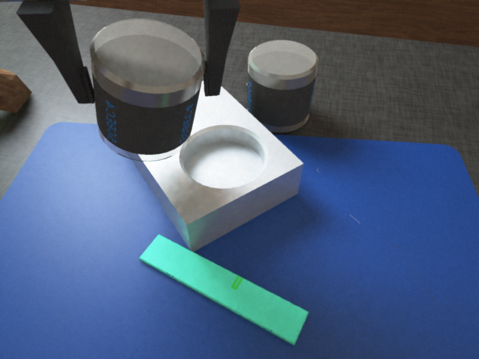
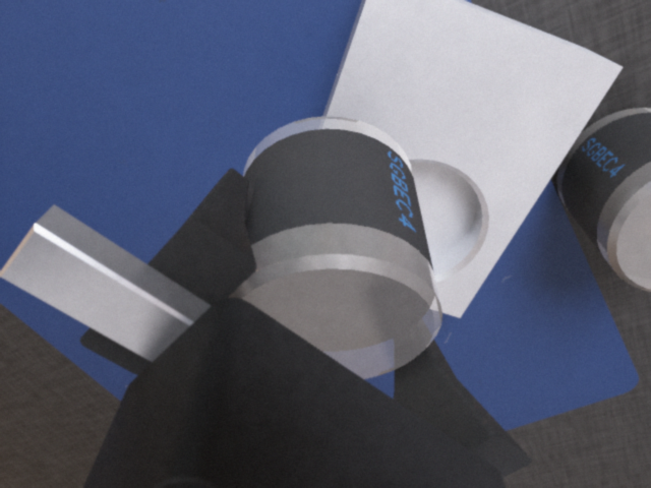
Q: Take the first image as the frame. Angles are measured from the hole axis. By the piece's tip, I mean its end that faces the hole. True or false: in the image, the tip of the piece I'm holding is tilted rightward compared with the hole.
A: False

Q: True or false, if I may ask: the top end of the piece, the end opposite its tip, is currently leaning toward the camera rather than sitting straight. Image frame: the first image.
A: True

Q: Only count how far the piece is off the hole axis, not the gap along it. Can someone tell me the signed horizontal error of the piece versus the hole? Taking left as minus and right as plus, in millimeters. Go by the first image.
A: -42.9 mm

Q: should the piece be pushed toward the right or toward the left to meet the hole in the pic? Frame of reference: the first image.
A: toward the right
